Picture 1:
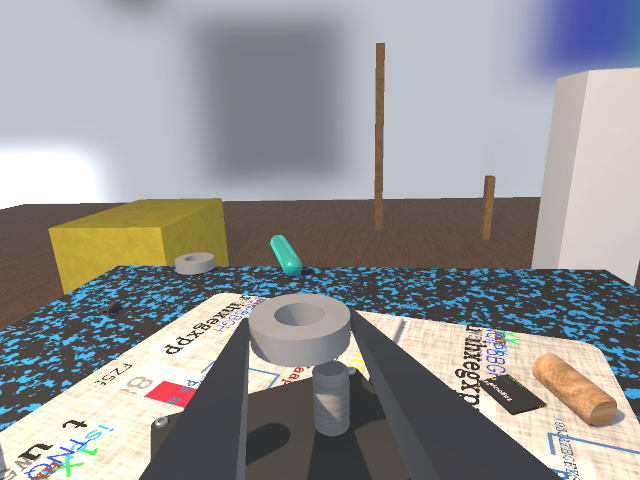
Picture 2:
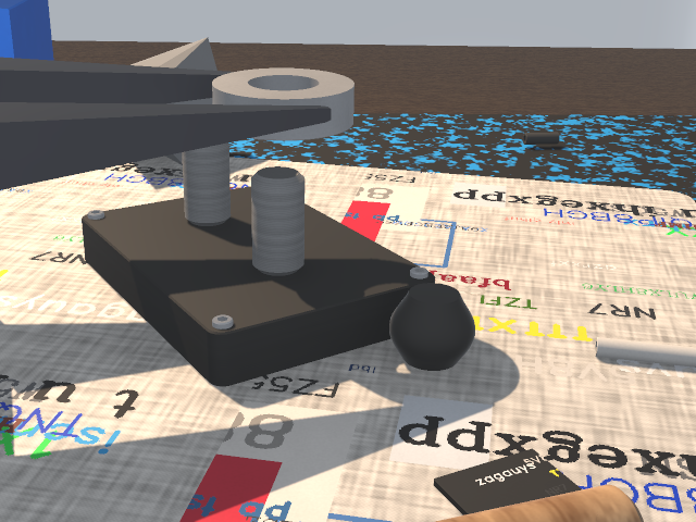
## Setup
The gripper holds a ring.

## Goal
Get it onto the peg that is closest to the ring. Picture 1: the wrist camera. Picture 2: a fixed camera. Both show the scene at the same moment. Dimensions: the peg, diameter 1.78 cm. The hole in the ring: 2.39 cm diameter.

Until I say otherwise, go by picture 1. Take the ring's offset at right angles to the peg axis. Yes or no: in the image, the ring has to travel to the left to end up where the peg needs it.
No

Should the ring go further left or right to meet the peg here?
right

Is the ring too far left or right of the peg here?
left

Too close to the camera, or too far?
Too far.

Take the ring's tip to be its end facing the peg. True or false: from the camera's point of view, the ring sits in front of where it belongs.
False
